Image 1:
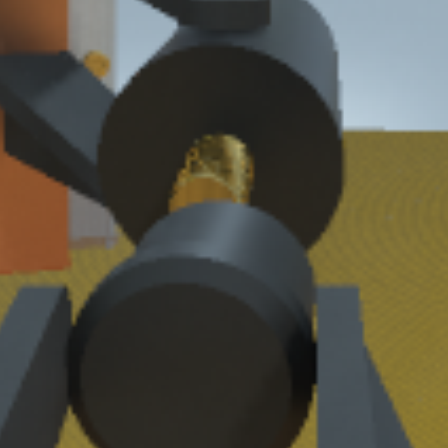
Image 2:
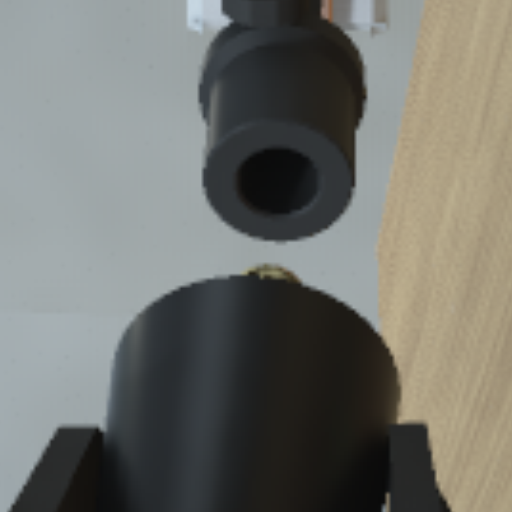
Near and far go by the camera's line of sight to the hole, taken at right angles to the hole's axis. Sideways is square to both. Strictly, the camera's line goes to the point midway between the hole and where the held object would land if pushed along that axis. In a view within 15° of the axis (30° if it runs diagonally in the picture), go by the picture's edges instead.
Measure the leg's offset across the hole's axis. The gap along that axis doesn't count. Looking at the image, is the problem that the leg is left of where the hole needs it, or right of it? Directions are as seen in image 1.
It's left of it.

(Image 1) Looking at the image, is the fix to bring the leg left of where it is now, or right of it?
The fix is to bring it right.

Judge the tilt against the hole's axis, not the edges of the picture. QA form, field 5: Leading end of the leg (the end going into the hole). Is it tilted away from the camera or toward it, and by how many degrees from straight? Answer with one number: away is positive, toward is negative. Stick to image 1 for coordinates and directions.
2°

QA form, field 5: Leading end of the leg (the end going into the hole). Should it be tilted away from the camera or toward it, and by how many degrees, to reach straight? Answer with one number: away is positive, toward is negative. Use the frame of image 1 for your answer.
-2°

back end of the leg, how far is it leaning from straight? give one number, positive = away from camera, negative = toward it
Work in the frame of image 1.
-2°

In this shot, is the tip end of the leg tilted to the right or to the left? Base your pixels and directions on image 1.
It's tilted to the right.

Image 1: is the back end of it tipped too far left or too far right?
left
